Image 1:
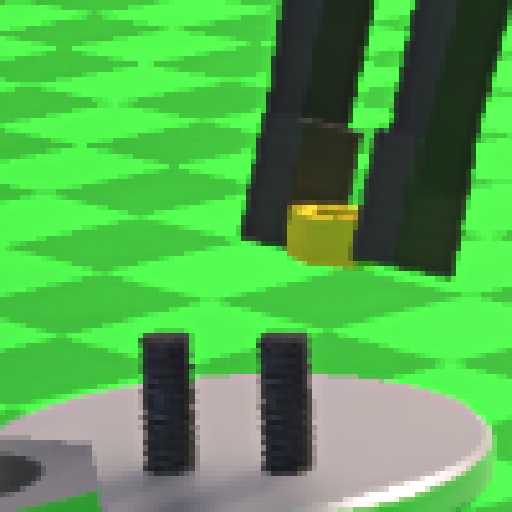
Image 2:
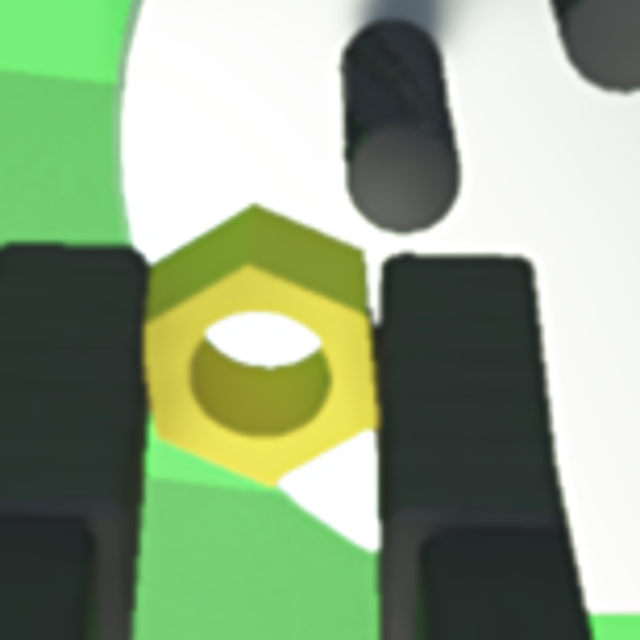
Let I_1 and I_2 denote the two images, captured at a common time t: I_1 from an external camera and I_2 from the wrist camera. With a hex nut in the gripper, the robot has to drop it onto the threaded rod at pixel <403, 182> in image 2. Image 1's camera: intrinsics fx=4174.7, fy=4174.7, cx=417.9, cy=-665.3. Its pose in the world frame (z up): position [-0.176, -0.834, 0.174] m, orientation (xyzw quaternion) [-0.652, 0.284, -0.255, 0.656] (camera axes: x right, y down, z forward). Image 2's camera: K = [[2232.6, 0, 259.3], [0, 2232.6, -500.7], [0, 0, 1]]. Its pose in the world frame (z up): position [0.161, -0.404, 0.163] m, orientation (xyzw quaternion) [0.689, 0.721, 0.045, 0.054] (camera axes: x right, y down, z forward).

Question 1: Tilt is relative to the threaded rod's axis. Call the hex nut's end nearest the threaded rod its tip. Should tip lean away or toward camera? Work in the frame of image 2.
away

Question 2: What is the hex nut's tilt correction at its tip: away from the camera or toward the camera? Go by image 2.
The tip needs 8° away from the camera.

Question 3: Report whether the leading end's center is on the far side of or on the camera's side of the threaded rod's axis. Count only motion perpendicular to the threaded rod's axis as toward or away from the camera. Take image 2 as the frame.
Far side
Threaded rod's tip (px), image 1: [283, 335]
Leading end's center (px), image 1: [336, 261]
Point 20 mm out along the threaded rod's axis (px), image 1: [277, 195]
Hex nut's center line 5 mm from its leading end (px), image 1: [339, 225]
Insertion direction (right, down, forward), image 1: [0.04, 1.00, 0.01]
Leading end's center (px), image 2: [265, 304]
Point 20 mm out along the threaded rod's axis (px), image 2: [420, 340]
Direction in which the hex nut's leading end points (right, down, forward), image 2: [0.05, -0.27, 0.96]
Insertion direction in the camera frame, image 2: [0.02, -0.14, 0.99]
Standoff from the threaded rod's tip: 11.2 mm
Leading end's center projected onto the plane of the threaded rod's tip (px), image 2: [268, 218]
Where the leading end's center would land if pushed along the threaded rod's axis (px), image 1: [339, 340]

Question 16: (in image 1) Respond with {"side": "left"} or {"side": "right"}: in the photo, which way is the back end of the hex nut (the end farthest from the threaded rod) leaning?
{"side": "right"}

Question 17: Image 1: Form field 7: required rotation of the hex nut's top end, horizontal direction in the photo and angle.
Left, 7°
